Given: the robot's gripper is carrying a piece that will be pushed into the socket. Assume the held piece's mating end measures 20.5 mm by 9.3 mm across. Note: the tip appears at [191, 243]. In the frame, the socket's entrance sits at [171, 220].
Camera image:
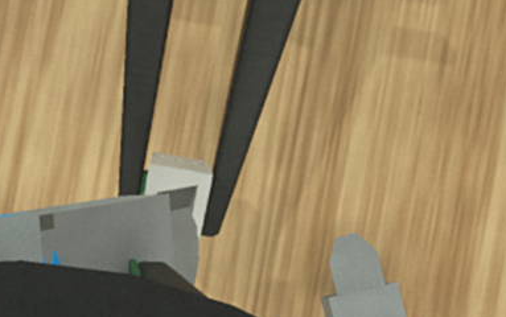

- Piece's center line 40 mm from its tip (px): [111, 267]
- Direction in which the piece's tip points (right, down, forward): [0.53, -0.16, 0.83]
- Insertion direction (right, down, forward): [0.08, -0.25, 0.97]
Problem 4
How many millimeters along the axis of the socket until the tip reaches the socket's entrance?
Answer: Can't tell exactly from nearly end-on: roughly 18 to 41 mm. A side view would settle it.
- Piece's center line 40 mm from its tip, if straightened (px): [196, 283]
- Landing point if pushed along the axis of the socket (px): [188, 221]
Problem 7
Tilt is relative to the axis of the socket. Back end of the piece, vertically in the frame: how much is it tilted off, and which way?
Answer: 3°, up
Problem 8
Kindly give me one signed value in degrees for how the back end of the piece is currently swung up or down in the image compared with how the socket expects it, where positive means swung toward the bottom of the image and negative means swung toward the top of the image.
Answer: -3°
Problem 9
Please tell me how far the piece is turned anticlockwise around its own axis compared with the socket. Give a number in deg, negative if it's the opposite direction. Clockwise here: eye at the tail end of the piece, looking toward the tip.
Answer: 16
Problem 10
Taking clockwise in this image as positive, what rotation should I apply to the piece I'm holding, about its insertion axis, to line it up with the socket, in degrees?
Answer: +16°
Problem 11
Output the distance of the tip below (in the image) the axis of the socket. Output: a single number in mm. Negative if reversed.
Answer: 0
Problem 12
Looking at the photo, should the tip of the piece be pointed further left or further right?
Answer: It should be pointed further left.
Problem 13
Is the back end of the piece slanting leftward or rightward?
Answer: It slants leftward.
